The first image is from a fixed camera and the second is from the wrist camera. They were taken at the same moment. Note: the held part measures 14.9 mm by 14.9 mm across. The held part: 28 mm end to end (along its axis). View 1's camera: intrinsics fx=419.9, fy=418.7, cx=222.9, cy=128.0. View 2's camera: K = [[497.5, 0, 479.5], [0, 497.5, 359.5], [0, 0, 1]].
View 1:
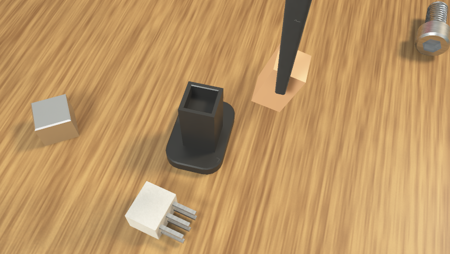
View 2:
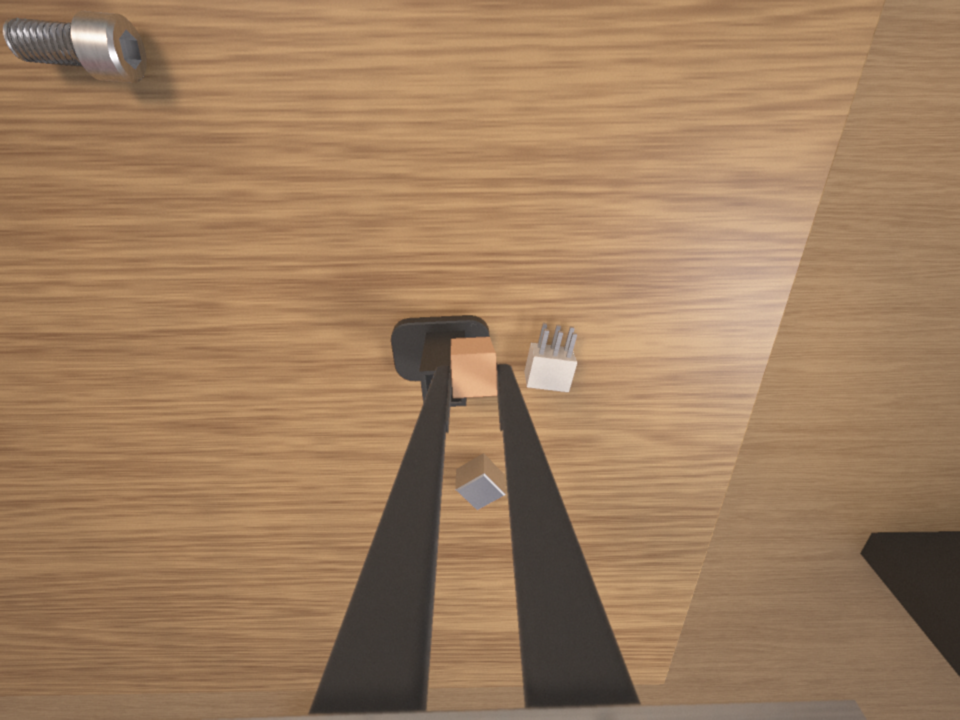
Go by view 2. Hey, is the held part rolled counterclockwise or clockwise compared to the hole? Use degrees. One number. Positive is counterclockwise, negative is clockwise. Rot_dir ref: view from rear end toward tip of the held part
-1
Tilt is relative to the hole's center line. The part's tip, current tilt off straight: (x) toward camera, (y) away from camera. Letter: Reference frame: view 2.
y
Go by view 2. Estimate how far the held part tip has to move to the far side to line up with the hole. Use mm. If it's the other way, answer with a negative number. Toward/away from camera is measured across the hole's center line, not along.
41.8
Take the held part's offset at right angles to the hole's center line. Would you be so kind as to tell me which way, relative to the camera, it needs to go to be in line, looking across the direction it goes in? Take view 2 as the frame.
Away from the camera
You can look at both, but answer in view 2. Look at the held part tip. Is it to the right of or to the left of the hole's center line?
right
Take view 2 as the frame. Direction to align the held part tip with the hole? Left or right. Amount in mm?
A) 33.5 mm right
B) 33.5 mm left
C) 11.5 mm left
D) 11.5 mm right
C
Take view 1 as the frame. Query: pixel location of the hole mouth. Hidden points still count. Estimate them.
(201, 98)
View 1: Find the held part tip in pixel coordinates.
(268, 94)
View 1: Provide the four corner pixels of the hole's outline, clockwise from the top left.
(191, 85), (218, 90), (210, 112), (183, 107)
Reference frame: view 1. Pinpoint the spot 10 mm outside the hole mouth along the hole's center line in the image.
(200, 88)
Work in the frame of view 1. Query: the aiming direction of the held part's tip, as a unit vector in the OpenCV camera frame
[-0.27, 0.41, 0.87]
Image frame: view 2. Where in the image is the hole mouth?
(443, 389)
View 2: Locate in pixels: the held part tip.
(471, 356)
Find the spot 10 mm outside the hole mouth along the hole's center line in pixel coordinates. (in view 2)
(442, 400)
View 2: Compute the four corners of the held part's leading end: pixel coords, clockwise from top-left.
(451, 338), (489, 337), (491, 374), (453, 376)
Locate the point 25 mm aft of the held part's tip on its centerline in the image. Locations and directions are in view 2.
(473, 373)
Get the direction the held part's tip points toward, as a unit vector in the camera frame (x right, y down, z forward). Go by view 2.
[-0.05, -0.23, 0.97]
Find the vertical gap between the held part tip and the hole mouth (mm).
39.3 mm
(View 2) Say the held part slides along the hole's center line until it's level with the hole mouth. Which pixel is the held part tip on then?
(471, 314)
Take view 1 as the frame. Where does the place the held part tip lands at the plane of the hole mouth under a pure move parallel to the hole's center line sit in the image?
(261, 135)
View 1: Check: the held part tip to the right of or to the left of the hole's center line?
right
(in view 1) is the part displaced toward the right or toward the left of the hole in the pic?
toward the right
